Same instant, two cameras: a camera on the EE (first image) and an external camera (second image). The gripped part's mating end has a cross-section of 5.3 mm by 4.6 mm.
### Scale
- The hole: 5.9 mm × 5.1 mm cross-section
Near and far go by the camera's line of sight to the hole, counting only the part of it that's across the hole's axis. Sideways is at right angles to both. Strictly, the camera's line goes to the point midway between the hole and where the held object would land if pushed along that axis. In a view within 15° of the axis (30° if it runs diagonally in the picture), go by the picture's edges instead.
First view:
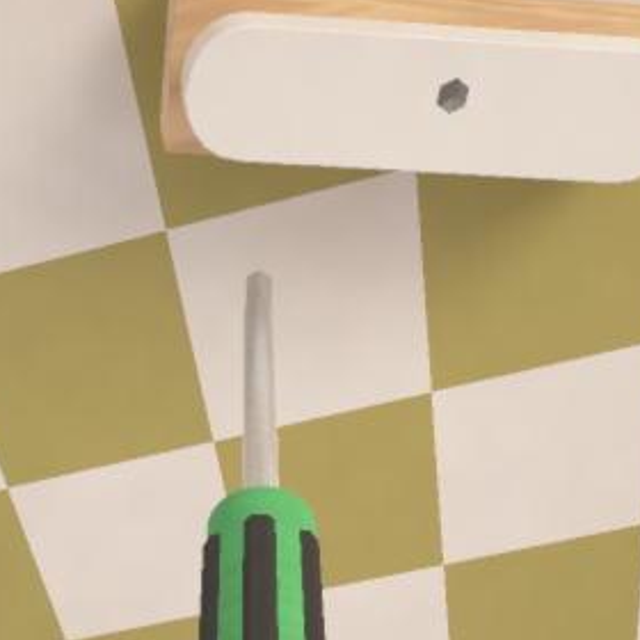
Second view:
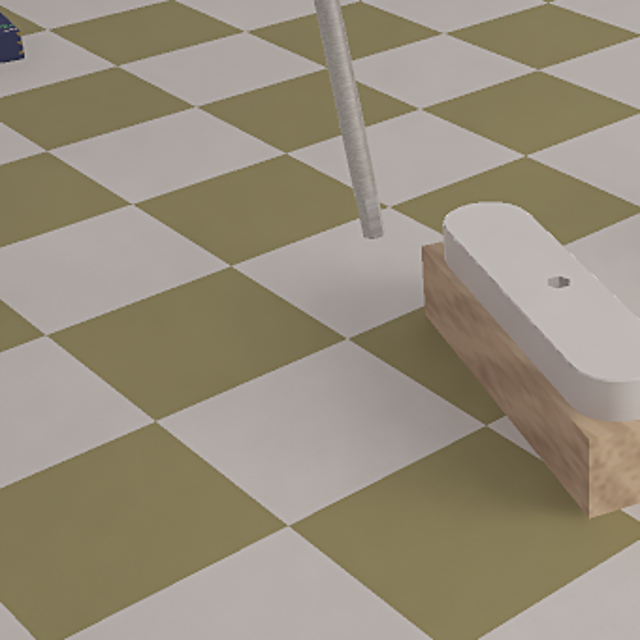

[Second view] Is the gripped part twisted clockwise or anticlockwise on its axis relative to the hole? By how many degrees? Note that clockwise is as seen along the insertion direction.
Anticlockwise, 3°
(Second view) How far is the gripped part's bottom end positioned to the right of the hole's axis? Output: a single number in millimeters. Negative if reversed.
-40.9
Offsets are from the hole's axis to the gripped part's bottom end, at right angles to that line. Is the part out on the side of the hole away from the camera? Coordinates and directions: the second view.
Yes
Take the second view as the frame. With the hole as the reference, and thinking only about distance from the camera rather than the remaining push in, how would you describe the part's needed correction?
Closer to the camera
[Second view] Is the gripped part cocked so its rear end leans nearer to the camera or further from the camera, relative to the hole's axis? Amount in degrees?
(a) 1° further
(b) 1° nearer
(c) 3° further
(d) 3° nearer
c
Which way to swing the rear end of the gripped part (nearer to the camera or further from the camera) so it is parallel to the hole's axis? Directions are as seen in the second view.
Nearer
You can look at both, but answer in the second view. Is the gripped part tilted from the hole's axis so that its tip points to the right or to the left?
Right
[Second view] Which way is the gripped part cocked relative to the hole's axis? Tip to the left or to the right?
Right
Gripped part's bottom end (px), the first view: (258, 282)
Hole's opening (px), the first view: (452, 96)
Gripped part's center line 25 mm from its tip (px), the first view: (259, 354)
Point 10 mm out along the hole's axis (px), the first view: (467, 113)
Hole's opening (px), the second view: (558, 282)
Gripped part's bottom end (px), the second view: (374, 234)
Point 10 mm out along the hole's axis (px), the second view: (557, 242)
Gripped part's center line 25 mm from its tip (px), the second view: (353, 133)
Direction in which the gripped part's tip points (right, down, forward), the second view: [0.12, 0.89, 0.43]
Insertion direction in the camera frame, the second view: [0.00, 0.88, 0.47]
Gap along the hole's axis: 5.4 mm
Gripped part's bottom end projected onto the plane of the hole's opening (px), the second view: (376, 256)
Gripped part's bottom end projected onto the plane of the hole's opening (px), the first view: (255, 270)
